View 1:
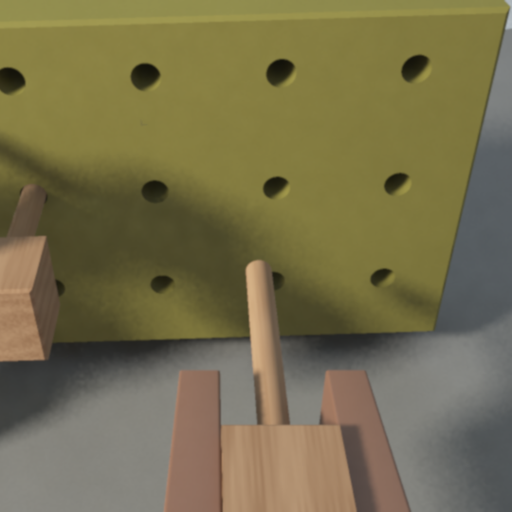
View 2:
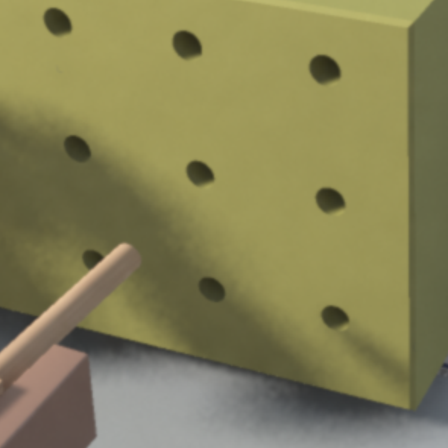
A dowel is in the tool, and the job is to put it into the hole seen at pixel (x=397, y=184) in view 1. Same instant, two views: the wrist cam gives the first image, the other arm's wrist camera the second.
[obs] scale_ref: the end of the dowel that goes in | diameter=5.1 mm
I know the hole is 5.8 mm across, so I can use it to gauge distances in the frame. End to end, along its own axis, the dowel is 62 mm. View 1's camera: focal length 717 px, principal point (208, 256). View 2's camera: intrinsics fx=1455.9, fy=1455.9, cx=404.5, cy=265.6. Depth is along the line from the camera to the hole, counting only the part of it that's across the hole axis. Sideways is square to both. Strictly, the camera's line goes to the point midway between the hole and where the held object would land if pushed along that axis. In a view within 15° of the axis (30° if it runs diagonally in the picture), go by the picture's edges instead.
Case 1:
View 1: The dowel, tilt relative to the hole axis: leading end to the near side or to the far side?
far side
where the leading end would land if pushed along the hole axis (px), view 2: (179, 203)
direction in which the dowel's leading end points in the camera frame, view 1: [0.00, -0.57, 0.82]
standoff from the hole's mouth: 19 mm
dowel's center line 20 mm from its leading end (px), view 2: (65, 315)
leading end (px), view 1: (258, 270)
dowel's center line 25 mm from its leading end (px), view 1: (267, 357)
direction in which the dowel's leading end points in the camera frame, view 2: [0.38, -0.49, 0.78]
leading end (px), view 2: (128, 256)
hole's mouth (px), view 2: (330, 201)

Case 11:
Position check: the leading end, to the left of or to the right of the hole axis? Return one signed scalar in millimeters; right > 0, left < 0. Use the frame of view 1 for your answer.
-32
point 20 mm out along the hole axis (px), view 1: (421, 240)
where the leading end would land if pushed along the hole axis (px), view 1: (252, 217)
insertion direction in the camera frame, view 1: [-0.02, -0.61, 0.79]
